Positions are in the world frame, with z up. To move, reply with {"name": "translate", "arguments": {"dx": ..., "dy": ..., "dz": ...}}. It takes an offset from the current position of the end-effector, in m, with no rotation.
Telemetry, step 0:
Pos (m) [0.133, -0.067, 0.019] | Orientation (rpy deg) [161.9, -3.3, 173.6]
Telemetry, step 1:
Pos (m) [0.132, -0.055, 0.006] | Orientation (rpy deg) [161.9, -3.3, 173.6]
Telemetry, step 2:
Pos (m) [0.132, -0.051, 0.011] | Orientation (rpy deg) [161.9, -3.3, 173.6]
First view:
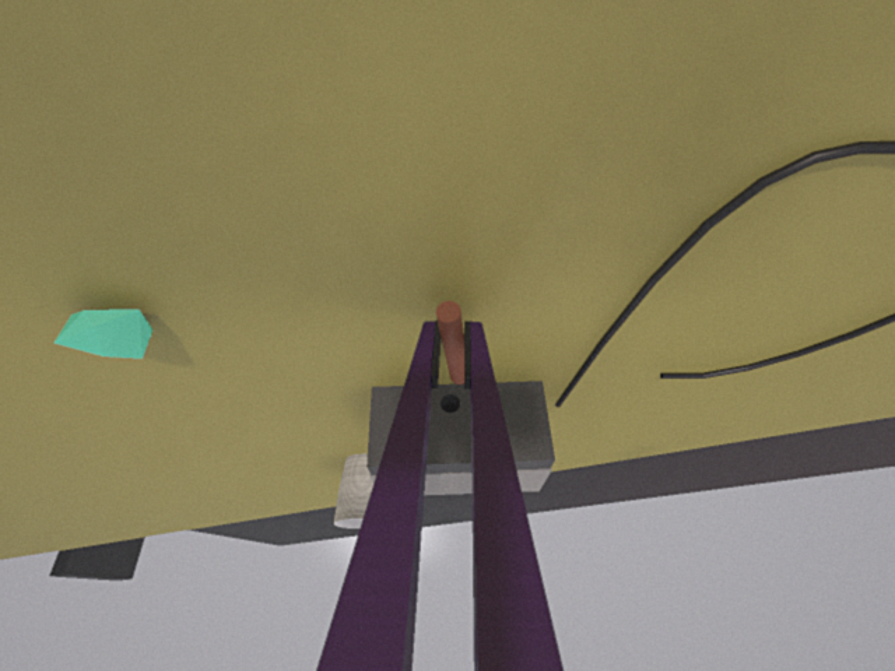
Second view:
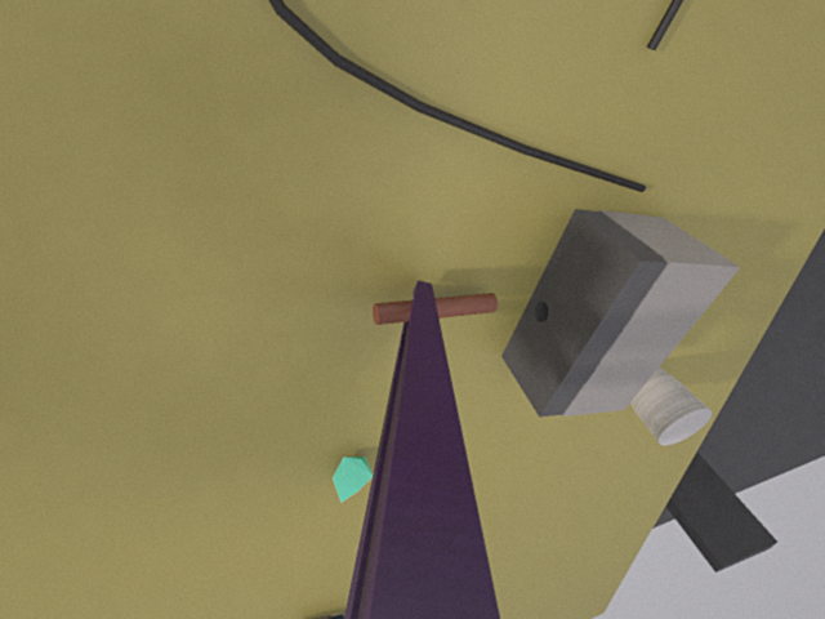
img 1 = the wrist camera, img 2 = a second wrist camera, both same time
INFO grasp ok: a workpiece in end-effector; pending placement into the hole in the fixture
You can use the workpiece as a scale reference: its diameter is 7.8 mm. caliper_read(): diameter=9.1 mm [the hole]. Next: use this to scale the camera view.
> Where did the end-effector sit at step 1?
[0.132, -0.055, 0.006]

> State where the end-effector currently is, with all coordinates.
[0.132, -0.051, 0.011]

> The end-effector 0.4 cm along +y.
{"name": "translate", "arguments": {"dx": 0.000, "dy": 0.004, "dz": 0.000}}
